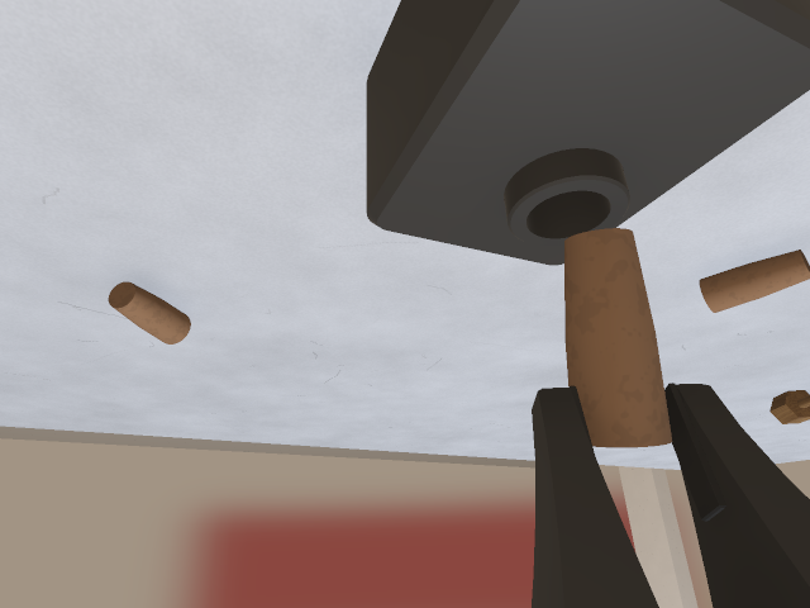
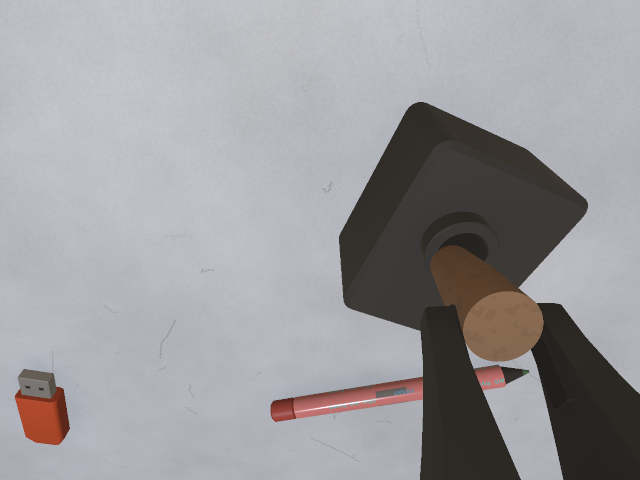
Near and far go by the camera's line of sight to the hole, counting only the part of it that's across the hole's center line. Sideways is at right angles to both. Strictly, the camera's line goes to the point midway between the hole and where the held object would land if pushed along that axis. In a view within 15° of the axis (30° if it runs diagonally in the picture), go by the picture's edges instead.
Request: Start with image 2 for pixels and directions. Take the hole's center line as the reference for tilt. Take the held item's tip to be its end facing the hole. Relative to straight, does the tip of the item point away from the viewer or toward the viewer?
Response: away

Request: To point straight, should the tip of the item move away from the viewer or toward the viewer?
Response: toward

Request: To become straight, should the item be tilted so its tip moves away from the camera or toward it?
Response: It should be tilted so its tip moves toward the camera.

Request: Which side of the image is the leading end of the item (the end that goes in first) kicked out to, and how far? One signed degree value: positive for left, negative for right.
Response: 7°

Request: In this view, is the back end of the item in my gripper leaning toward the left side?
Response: No

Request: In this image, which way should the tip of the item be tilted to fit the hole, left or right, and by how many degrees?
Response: Right, 7 degrees

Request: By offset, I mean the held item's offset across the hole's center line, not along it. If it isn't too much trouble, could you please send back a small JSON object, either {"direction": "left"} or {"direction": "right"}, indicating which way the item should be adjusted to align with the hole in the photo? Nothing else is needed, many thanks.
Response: {"direction": "right"}

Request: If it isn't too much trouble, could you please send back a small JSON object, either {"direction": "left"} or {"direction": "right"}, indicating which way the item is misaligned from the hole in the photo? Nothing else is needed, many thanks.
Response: {"direction": "left"}
